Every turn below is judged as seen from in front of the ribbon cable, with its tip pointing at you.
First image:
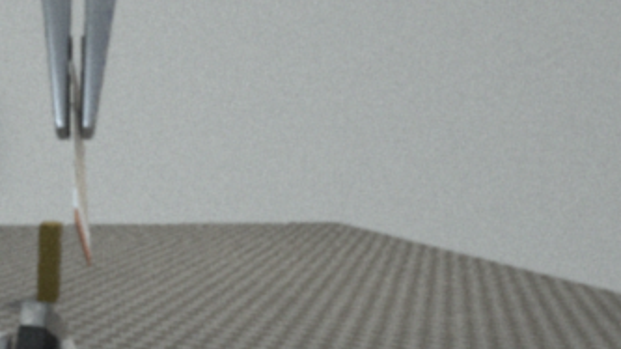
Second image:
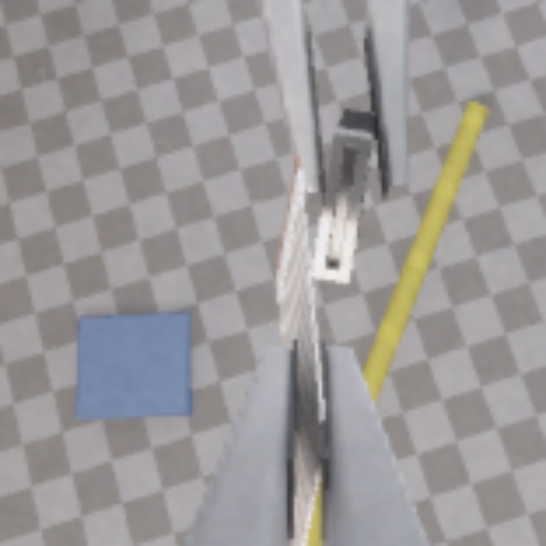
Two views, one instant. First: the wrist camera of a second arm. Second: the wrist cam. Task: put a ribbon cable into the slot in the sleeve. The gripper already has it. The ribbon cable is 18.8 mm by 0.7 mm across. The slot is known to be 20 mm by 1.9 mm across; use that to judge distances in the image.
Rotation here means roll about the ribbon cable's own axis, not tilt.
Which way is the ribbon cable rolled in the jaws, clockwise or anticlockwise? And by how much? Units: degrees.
9 degrees anticlockwise
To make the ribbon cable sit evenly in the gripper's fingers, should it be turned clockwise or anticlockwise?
clockwise
